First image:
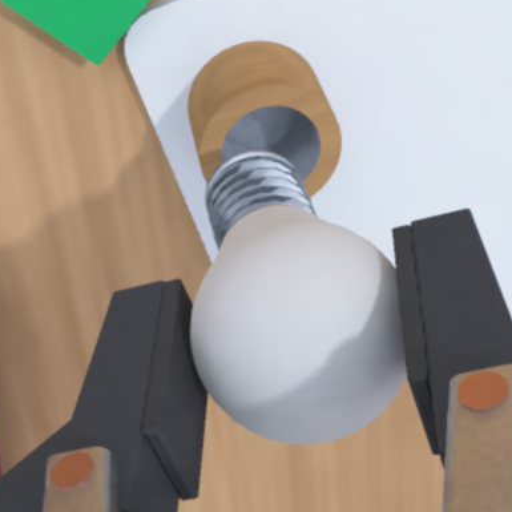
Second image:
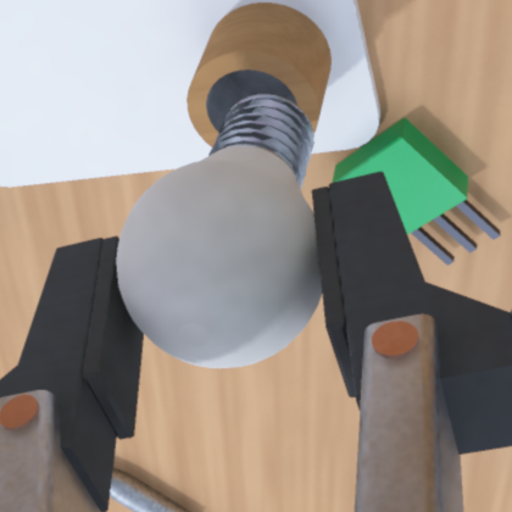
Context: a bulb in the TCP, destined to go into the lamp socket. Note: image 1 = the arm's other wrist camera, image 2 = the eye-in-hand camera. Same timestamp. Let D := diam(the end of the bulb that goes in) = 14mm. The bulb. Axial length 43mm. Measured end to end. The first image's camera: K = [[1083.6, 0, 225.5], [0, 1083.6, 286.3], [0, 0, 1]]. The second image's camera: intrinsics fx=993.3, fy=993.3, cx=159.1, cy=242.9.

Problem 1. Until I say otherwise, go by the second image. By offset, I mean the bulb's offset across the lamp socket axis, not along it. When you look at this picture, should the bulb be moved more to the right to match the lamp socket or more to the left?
left

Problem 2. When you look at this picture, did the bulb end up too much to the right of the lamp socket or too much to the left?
right

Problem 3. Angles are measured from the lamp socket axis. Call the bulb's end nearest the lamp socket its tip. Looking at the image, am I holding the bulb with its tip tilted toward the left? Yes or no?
No

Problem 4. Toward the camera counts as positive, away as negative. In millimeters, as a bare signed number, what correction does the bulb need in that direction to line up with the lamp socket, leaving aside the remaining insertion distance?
-2.4

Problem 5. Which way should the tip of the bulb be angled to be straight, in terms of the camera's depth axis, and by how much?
Toward the camera, 2°
